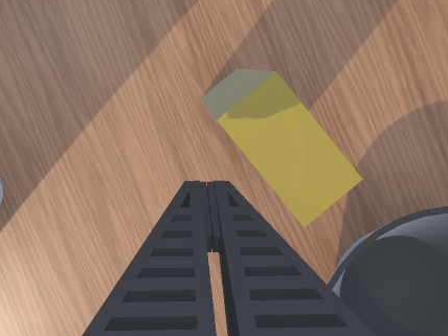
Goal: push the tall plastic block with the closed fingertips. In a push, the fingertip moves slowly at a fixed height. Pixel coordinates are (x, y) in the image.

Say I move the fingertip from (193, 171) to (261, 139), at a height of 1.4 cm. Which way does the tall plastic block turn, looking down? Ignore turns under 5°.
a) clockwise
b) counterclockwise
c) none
b

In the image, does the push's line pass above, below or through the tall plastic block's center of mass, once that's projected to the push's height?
Below it

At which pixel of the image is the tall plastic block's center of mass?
(262, 129)

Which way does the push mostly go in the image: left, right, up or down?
right
